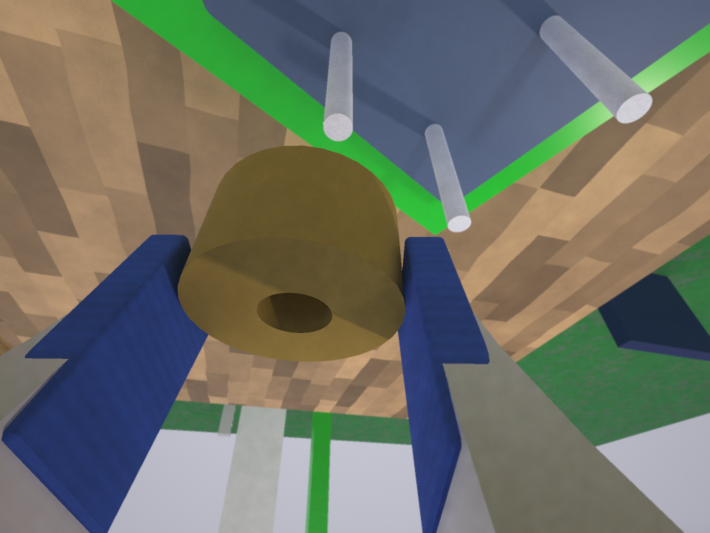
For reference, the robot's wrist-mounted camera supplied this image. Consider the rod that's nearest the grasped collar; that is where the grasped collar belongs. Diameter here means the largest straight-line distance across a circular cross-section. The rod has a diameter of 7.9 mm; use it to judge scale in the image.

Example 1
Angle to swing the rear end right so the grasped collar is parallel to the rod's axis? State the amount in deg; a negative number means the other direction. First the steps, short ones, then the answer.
Leading end at [307, 225]
20 mm back along its center line: [295, 308]
If it were straight, that would be at [298, 309]
The difference has a component of 3.0 px left
At about 6.07 px/mm, that's 3.0 / 6.07 = 0.5 mm
Its rear end leans asin(0.5 / 20) = 1° that way, so its leading end points right
Answer: 1

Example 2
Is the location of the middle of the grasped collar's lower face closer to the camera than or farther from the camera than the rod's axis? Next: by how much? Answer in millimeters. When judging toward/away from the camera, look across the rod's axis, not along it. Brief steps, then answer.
Leading end at [307, 225], rod at [338, 127]
Gap along the axis ≈ 36.6 mm
Pushed straight on, it lands at [318, 129]
Its miss has a component of 3.6 px farther from the camera
Scale that way ≈ 3.48 px/mm
Offset = 3.6 / 3.48 = 1.0 mm
Answer: Farther, 1.0 mm
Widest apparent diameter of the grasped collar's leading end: 184 px
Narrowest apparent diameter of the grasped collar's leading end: 132 px
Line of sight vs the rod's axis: 29°
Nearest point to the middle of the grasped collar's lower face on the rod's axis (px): [334, 223]
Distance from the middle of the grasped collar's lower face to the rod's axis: 5.4 mm
